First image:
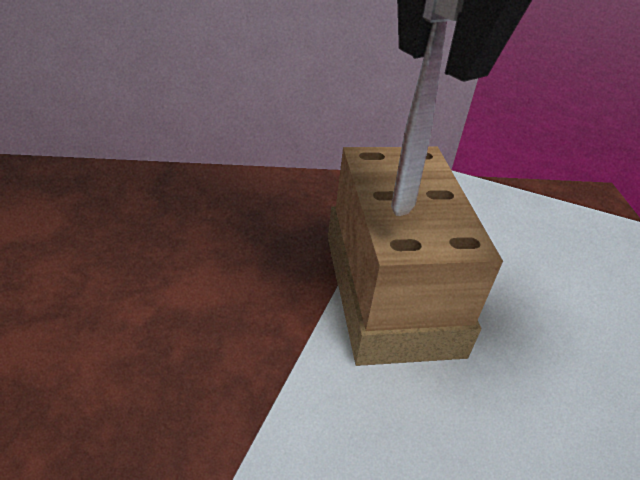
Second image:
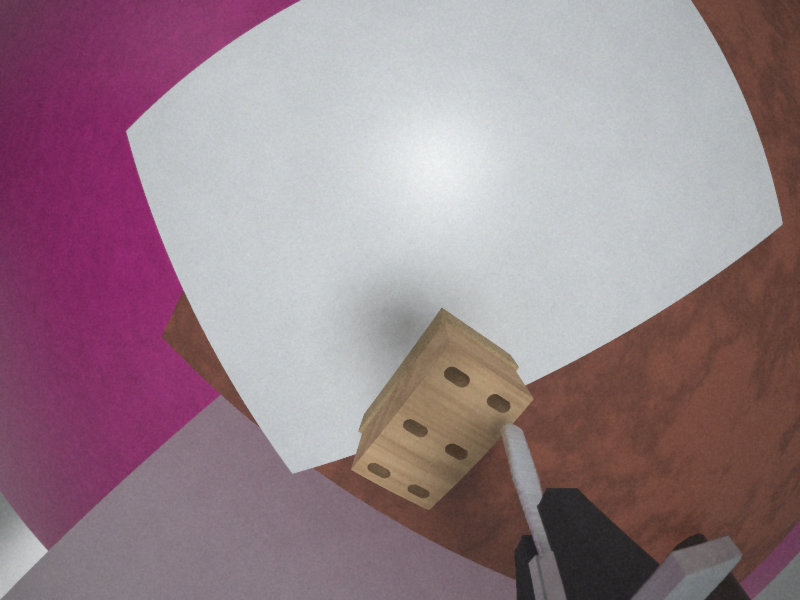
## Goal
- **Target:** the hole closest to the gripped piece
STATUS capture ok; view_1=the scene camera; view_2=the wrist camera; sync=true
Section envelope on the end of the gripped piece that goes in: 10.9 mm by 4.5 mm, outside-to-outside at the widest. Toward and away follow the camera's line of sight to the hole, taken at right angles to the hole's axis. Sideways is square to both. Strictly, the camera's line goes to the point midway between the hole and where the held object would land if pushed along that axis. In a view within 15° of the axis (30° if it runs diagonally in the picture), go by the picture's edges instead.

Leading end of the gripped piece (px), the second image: (510, 426)
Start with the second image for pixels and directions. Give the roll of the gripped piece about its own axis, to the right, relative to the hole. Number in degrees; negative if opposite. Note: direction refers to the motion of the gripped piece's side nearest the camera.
-19
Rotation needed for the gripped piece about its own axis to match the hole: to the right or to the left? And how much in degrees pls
19° right
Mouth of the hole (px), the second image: (498, 403)
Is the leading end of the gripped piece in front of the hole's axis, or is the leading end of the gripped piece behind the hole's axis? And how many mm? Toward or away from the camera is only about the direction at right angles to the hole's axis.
4.5 mm behind
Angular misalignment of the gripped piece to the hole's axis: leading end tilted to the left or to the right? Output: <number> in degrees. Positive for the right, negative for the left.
3
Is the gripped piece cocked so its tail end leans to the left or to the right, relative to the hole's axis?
Left
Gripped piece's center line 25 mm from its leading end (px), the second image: (520, 460)
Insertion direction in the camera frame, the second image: [0.06, -0.20, 0.98]
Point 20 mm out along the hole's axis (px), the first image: (415, 207)
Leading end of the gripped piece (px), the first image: (401, 213)
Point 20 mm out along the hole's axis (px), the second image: (507, 424)
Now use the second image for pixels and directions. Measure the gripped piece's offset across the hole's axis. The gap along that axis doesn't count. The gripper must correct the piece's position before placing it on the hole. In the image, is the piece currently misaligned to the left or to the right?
To the right
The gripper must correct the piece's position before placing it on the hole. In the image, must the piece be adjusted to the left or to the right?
To the left
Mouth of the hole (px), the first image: (405, 245)
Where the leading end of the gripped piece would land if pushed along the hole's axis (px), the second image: (503, 410)
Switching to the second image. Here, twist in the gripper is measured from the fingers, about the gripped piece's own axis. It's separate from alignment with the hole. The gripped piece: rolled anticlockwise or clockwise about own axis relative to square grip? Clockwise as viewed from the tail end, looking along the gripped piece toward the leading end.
Clockwise
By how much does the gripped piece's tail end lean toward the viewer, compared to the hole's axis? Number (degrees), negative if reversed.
-2
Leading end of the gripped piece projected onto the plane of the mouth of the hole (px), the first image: (394, 242)
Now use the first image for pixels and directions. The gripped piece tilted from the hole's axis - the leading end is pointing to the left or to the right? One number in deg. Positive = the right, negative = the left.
2
